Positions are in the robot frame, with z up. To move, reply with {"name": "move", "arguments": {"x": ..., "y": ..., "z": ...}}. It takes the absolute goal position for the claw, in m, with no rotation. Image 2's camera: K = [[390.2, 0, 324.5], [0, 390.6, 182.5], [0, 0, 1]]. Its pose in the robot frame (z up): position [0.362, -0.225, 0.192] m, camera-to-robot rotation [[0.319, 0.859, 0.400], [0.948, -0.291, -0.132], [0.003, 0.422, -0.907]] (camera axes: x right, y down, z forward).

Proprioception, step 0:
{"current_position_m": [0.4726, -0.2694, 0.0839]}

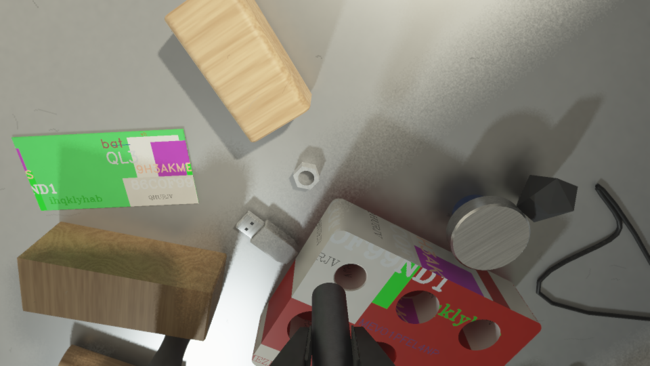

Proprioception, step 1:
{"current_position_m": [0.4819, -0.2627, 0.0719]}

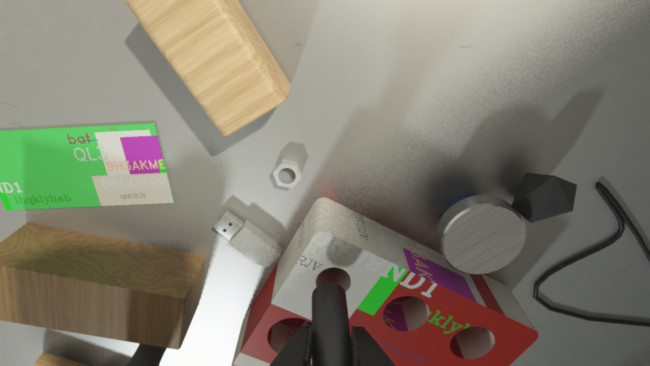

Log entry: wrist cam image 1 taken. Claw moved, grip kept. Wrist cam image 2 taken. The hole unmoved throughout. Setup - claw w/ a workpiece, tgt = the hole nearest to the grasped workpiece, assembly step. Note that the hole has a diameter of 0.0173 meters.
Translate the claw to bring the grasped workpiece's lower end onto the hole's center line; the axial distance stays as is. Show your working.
Now at [0.4819, -0.2627, 0.0719]
Move by [0.0019, 0.0021, 0.0000]
x: 0.4819 + 0.0019 = 0.4838
y: -0.2627 + 0.0021 = -0.2606
z: 0.0719 + 0.0000 = 0.0719
Answer: {"name": "move", "arguments": {"x": 0.4838, "y": -0.2606, "z": 0.0719}}
